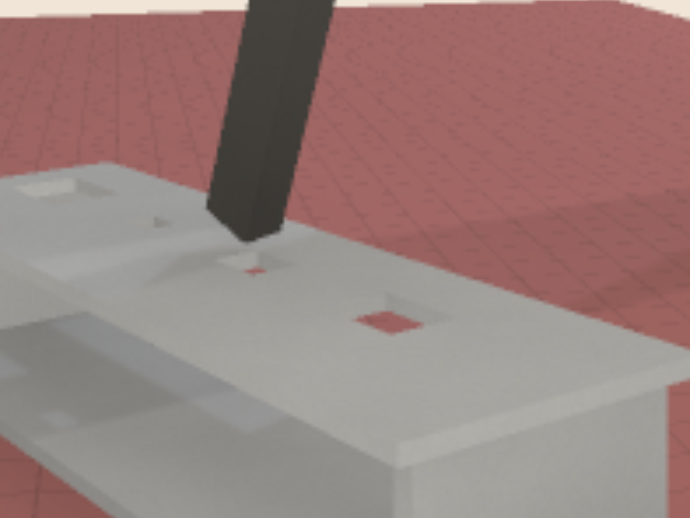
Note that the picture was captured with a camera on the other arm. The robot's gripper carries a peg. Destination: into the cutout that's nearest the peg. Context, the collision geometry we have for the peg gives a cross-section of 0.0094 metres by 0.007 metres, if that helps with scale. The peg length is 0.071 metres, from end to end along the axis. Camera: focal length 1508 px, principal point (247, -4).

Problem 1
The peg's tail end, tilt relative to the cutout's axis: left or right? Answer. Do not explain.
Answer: right
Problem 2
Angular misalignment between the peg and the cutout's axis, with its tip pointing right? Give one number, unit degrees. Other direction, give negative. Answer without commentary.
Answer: -12
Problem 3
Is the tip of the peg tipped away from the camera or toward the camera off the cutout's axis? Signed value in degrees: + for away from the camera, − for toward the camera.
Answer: 22
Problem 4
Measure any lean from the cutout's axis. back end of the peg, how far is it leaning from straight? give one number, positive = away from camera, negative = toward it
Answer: -22°
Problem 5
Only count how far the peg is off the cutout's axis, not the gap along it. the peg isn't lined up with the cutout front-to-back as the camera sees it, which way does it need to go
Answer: forward, toward the camera
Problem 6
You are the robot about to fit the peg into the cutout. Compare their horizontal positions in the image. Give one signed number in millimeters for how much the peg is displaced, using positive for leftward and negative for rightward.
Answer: +1.7 mm
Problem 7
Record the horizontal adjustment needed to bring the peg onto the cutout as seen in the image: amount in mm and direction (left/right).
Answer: 1.7 mm right
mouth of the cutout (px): (255, 262)
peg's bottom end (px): (242, 222)
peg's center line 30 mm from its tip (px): (281, 48)
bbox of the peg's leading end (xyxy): [208, 201, 276, 244]
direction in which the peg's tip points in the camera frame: [-0.18, 0.88, 0.45]
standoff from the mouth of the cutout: 3.8 mm
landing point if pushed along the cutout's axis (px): (242, 247)
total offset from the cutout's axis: 8.6 mm
